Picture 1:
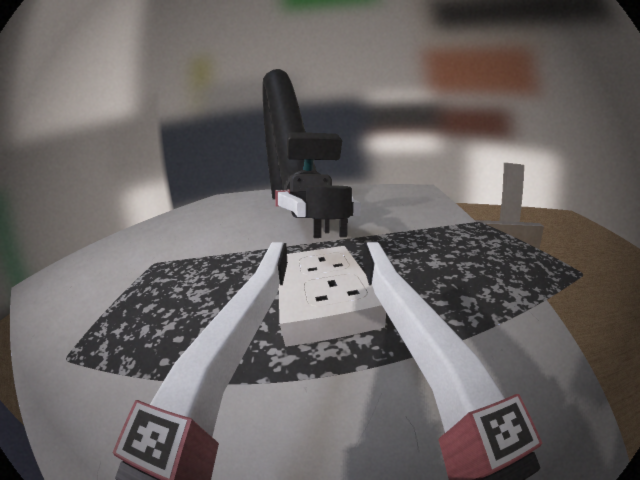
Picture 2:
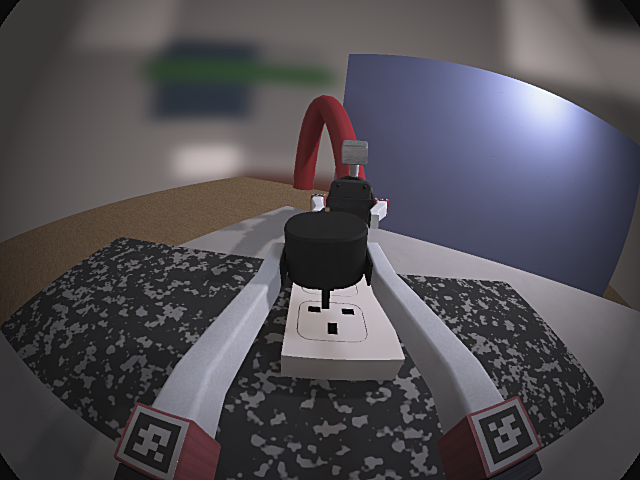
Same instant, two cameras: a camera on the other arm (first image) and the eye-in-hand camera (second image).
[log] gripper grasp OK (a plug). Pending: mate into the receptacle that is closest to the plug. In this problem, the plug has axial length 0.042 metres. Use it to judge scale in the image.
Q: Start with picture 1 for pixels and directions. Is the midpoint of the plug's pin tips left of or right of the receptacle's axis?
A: right
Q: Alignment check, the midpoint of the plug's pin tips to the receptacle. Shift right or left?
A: left
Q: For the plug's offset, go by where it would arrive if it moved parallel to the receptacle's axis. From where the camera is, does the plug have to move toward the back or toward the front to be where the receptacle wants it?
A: front
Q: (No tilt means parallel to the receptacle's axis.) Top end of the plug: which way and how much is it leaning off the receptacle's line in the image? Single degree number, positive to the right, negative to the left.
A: 6°
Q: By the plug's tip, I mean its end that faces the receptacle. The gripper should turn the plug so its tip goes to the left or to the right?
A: So the tip goes to the right.
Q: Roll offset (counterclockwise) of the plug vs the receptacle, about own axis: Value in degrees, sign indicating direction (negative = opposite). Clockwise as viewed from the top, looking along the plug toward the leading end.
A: 0
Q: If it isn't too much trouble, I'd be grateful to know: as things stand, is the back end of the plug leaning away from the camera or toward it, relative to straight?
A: Away
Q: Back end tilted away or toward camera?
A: away
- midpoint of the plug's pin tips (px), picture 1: (328, 234)
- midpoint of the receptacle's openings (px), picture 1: (323, 262)
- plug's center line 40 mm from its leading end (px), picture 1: (328, 188)
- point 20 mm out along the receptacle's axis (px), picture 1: (321, 241)
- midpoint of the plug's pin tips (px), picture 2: (325, 295)
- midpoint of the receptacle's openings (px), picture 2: (331, 320)
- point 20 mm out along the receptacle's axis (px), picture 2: (336, 294)
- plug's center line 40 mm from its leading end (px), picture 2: (325, 227)
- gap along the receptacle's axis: 23.2 mm
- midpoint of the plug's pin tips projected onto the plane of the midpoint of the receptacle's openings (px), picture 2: (320, 326)
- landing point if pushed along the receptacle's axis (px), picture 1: (329, 258)
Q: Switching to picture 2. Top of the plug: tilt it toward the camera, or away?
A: Away
